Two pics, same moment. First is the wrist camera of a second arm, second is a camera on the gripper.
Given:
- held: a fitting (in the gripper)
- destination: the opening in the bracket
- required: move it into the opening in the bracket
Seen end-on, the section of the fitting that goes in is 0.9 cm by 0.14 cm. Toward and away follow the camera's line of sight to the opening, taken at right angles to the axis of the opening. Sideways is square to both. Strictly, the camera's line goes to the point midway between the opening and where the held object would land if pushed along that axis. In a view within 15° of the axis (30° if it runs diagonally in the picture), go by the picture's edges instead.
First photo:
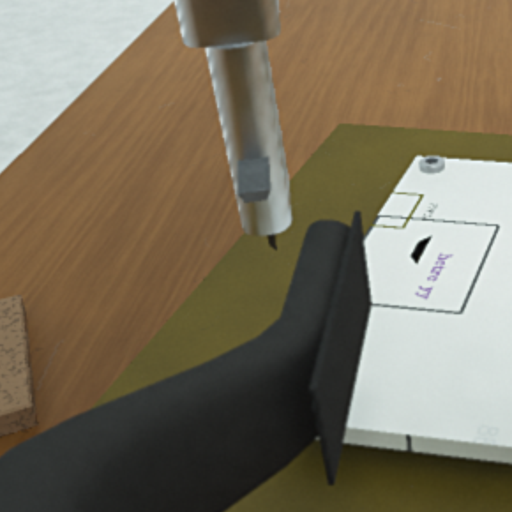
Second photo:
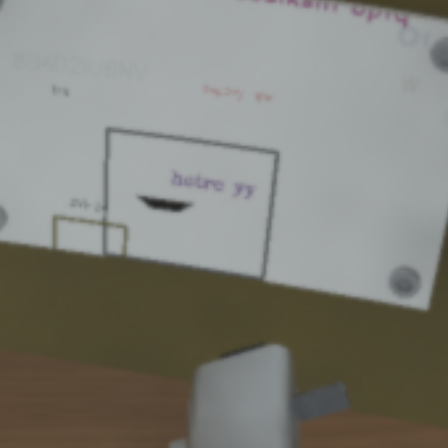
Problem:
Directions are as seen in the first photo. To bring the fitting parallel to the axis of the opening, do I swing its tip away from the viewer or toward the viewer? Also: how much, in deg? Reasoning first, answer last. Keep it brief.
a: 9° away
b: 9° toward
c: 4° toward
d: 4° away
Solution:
If it were straight, the fitting would be seen about 60° from end-on
It's seen about 51° from end-on
Its rear end leans 60 - 51 = 9° toward the viewer, so its tip points away from the viewer
=> b
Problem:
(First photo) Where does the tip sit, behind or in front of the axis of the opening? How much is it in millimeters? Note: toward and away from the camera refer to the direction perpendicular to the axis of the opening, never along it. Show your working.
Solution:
The first photo: tip at x=272, y=236, opening at x=419, y=249
The second photo: tip at x=243, y=351, opening at x=164, y=204
Let g be the gap along the axis, d the offset away from the first photo's camera, and s the offset to the right in the first photo
s ≈ -28.0 mm
In the first photo it looks 4.7 mm out along the axis: 0.85 g + 0.52 d + 0.04 s = 4.7
In the second photo it looks 27.3 mm across the axis (right is positive): -0.67 d - 0.75 s = 27.3
Solving: g = 12.6 mm, d = -9.4 mm
=> 9.4 mm in front
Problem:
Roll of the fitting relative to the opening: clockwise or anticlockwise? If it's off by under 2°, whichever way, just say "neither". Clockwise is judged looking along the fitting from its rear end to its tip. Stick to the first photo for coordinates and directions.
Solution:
anticlockwise
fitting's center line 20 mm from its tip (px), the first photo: x=256, y=150
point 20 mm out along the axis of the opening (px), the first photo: x=413, y=163
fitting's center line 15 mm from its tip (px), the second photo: x=242, y=393
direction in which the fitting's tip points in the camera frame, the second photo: [0.01, -0.59, 0.81]
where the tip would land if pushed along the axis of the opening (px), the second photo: x=254, y=317
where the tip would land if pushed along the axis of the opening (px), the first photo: x=280, y=293
